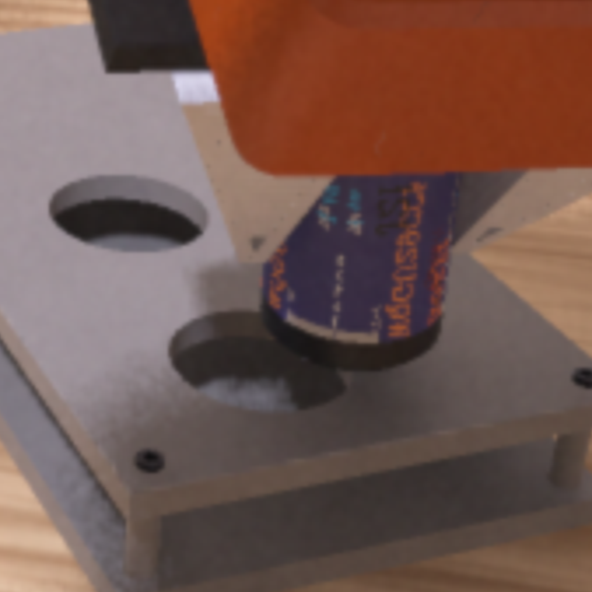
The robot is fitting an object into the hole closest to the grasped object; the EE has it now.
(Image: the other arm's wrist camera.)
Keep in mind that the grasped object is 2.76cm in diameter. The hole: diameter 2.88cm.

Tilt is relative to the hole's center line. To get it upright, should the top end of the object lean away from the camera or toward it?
away

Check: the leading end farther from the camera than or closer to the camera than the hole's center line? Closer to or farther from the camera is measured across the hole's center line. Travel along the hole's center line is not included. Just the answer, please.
farther

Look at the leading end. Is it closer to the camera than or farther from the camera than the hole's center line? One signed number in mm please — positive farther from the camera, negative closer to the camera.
3.6

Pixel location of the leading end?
(348, 326)

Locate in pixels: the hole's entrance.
(260, 358)

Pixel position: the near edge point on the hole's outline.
(251, 409)

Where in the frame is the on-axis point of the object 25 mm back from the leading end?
(362, 190)

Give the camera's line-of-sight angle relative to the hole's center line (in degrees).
58 degrees

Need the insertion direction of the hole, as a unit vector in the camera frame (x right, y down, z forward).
[-0.02, 0.90, 0.43]

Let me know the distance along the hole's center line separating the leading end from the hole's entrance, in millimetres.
6.3 mm

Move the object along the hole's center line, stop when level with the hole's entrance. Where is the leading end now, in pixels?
(343, 359)

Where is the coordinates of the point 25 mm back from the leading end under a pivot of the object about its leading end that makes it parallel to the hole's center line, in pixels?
(369, 185)
